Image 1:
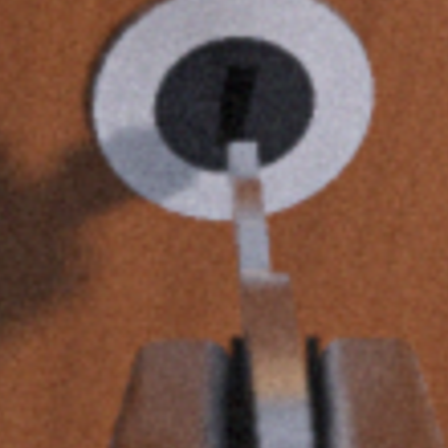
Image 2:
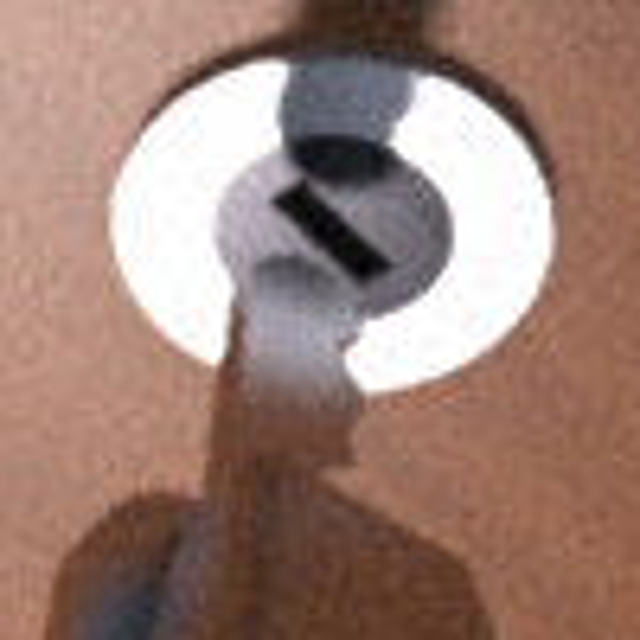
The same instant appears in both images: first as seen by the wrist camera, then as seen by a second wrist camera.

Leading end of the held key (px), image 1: (241,158)
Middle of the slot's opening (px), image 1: (234,106)
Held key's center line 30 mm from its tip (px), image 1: (271,416)
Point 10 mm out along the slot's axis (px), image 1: (248,174)
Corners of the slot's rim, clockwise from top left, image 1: (228,64), (257,67), (240,147), (212,145)
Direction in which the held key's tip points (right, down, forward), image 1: [-0.09, -0.64, 0.76]
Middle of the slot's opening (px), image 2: (332,233)
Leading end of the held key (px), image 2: (302,276)
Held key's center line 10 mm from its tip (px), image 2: (291,396)
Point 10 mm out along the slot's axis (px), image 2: (325,356)
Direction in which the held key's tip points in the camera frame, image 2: [0.07, -0.64, 0.77]
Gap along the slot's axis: 5.0 mm
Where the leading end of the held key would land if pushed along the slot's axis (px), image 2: (306,216)
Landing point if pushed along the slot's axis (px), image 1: (234,125)

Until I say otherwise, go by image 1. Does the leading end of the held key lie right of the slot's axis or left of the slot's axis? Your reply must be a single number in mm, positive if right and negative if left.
-0.3

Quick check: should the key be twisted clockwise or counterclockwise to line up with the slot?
clockwise

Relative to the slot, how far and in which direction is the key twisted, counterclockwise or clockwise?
It's twisted 11° counterclockwise.

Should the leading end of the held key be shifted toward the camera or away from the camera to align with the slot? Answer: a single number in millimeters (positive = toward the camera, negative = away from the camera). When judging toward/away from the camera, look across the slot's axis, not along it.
1.8

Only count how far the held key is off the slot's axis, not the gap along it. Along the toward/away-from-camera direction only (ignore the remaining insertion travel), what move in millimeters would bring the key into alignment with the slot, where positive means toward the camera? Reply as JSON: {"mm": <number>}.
{"mm": 1.8}

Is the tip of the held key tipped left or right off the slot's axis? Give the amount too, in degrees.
Right, 3°

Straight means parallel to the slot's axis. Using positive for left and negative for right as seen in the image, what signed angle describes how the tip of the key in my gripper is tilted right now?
-3°
